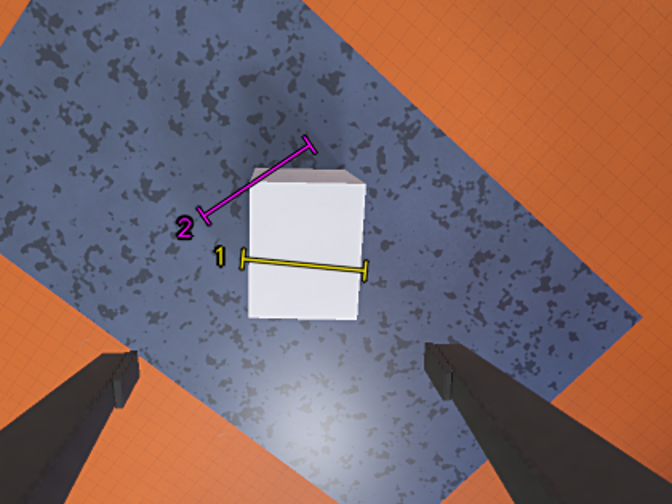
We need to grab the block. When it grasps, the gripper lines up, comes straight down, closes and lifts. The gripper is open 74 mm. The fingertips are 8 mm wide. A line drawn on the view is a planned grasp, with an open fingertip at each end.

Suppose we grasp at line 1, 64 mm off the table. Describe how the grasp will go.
It's held firmly, and lifts cleanly.
